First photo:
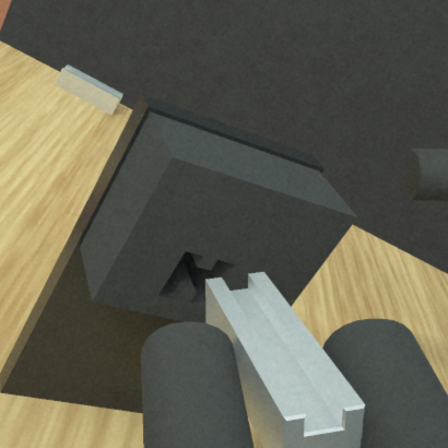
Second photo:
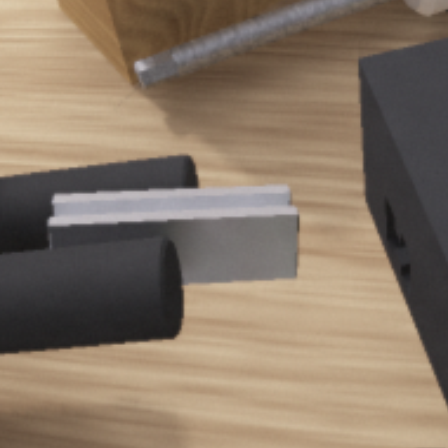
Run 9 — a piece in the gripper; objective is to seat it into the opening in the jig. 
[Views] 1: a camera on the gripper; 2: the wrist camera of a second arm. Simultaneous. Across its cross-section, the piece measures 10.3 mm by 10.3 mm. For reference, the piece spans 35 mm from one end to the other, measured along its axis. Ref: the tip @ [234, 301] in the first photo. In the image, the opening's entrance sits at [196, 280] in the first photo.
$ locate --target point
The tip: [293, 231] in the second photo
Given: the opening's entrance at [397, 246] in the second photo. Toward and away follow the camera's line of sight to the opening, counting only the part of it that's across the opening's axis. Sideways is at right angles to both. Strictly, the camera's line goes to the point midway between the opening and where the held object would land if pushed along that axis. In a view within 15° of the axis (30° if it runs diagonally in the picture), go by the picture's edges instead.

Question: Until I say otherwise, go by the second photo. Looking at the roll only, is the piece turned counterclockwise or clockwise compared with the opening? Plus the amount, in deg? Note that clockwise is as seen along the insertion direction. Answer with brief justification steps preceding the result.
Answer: Across its tip, its midline runs from [292, 262] to [294, 198]
Matched to the opening, that would run from [289, 251] to [296, 209]
So it's rolled about 27° counterclockwise
Answer: 27 deg counterclockwise
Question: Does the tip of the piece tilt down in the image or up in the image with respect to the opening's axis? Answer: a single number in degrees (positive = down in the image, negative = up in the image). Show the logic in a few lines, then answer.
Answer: Tip at [293, 231]
30 mm back along its center line: [88, 240]
If it were straight, that would be at [97, 286]
The difference has a component of 45.3 px up in the image
At about 6.94 px/mm, that's 45.3 / 6.94 = 6.5 mm
Its tail end leans asin(6.5 / 30) = 13° that way, so its tip points down in the image
Answer: 13
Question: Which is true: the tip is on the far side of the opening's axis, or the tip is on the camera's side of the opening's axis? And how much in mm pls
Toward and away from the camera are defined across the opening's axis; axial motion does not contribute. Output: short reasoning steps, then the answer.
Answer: The second photo: tip at [293, 231], opening at [397, 246]
The first photo: tip at [234, 301], opening at [196, 280]
Let g be the gap along the axis, d the offset away from the second photo's camera, and s the offset downward in the second photo
s ≈ -6.5 mm
In the second photo it looks 14.2 mm out along the axis: 0.98 g + 0.18 d = 14.2
In the first photo it looks 4.5 mm across the axis (right is positive): -0.99 d + 0.17 s = 4.5
Solving: g = 15.5 mm, d = -5.7 mm
Answer: 5.7 mm to the camera's side
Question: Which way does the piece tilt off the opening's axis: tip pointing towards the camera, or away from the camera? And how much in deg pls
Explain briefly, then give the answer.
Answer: If it were straight, the piece would be seen about 86° from end-on
It's seen about 81° from end-on
Its tail end leans 86 - 81 = 5° towards the camera, so its tip points away from the camera
Answer: 5 deg away
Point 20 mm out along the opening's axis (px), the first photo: [229, 356]
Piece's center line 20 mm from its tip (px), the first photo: [277, 371]
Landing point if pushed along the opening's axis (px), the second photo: [393, 203]
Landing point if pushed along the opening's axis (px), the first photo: [207, 245]
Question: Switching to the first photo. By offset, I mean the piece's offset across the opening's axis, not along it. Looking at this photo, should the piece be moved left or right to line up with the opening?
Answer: It should be moved left.
